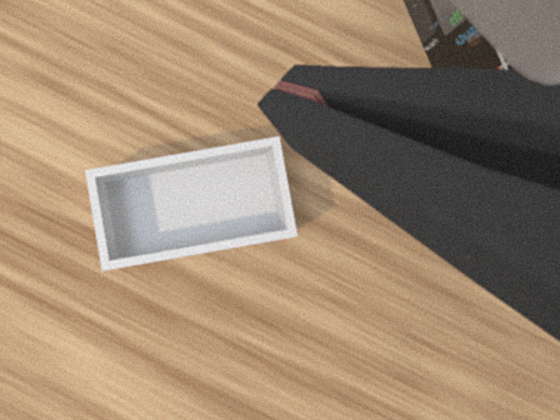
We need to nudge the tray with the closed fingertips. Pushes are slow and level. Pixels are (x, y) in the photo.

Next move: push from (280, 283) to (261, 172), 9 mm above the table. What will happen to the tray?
It slides, and turns counterclockwise by about 35° (seen from above).
